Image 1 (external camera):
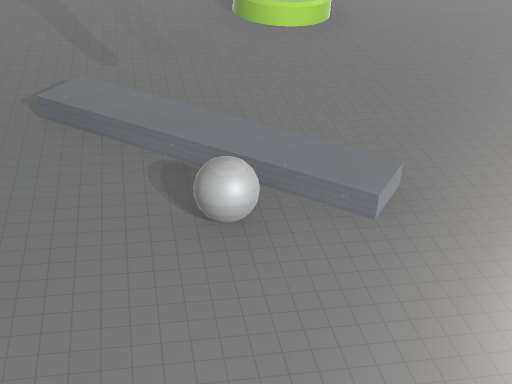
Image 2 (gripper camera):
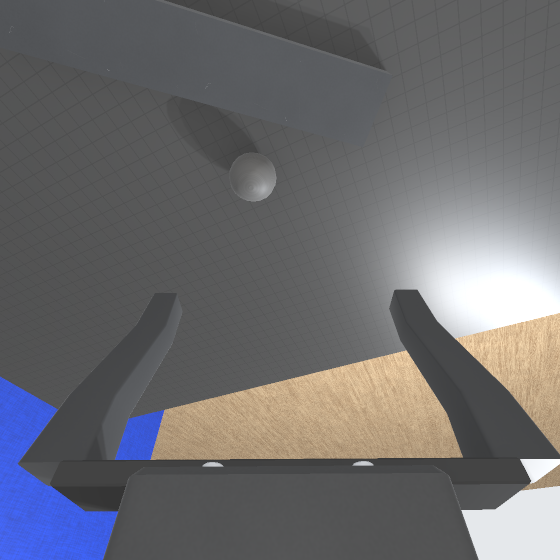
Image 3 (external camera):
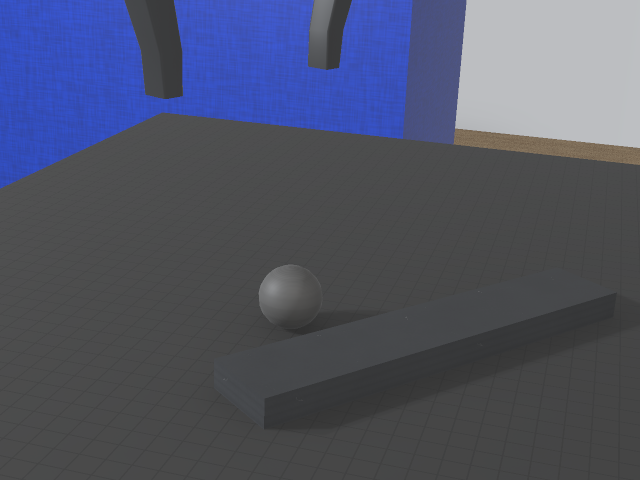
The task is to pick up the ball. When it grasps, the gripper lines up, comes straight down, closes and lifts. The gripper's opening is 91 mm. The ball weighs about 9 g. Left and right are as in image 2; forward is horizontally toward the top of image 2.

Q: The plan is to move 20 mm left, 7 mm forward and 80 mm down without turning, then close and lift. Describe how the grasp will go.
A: The fingers miss it, and close on air.

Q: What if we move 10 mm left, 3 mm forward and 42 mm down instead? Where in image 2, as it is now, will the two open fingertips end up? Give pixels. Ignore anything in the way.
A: [178, 242] and [352, 239]

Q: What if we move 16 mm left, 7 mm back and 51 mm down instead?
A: [175, 248] and [337, 245]

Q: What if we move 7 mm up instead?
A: [175, 315] and [395, 312]

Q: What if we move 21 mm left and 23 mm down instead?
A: [146, 269] and [335, 266]

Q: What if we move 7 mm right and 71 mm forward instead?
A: [154, 128] and [470, 121]

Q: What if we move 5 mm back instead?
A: [182, 311] and [388, 308]

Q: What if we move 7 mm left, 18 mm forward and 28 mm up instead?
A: [128, 324] and [402, 320]

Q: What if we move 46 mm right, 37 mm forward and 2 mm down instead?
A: [287, 227] and [540, 223]
